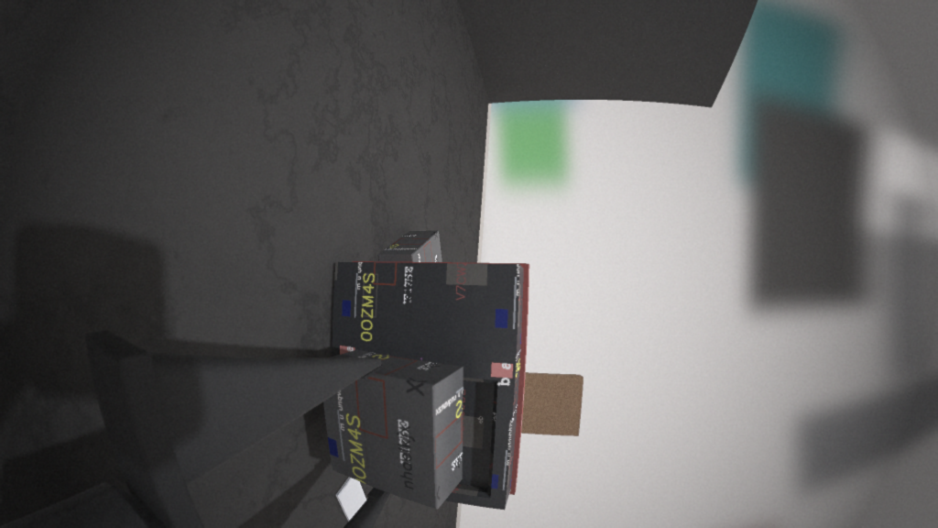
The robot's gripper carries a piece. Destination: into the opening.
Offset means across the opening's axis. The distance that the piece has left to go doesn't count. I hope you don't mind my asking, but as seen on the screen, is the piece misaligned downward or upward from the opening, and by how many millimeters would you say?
Upward, 14 mm

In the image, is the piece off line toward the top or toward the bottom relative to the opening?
Toward the top

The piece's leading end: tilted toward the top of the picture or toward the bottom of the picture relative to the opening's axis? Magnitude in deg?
up, 5 degrees

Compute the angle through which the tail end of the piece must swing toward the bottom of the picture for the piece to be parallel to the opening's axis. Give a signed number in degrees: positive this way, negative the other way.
-5

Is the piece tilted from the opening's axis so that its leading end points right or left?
right

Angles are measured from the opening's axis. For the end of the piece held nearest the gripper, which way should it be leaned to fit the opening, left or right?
right
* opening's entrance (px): x=430, y=434
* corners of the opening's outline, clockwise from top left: x=376, y=370, x=493, y=384, x=486, y=494, x=378, y=472
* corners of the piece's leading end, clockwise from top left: x=357, y=349, x=463, y=366, x=462, y=478, x=364, y=449
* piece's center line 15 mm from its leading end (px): x=389, y=426
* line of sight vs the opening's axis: 30 degrees
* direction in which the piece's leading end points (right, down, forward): [0.37, 0.02, 0.93]
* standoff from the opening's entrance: 12 mm
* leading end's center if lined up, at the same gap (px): x=421, y=443
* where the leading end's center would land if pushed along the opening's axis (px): x=417, y=407
